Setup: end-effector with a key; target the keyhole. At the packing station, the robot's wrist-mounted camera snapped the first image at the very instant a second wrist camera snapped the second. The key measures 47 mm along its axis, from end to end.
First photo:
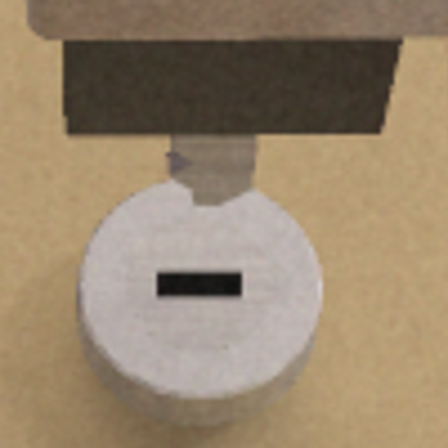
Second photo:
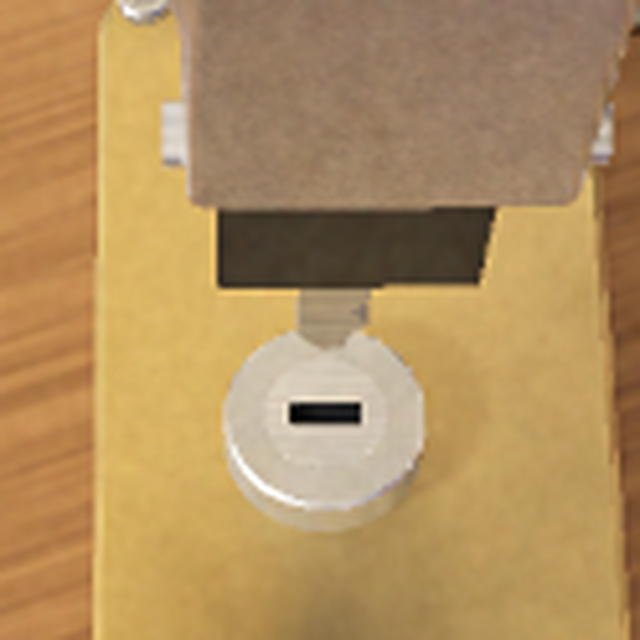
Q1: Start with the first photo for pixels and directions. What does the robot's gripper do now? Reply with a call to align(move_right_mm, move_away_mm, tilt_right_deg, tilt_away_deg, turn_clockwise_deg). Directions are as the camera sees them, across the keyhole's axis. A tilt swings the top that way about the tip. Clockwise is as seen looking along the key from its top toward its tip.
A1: align(0.0, 0.0, 0, 0, 0)
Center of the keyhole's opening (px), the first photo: (199, 284)
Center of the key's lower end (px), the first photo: (207, 194)
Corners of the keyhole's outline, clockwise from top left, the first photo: (156, 271), (242, 271), (242, 297), (157, 298)
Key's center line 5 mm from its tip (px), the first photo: (209, 166)
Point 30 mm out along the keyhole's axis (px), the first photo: (213, 120)
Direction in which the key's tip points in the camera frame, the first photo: [-0.01, 0.31, 0.95]
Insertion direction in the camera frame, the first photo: [-0.01, 0.31, 0.95]
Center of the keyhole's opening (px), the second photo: (325, 414)
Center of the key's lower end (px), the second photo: (331, 340)
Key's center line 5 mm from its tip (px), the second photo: (334, 316)
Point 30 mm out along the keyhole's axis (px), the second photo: (336, 279)
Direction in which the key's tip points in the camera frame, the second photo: [-0.01, 0.32, 0.95]
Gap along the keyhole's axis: 17.3 mm
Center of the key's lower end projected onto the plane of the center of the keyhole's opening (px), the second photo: (325, 414)
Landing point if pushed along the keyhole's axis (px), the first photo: (199, 284)
